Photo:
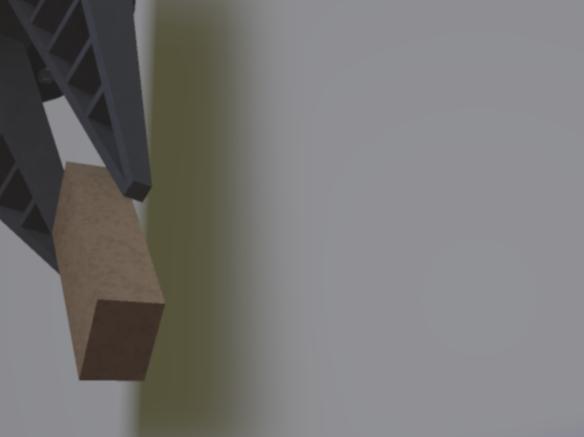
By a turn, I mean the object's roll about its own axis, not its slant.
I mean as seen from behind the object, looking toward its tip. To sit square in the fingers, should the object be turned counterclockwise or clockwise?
Counterclockwise
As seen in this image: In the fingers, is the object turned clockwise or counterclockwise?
Counterclockwise
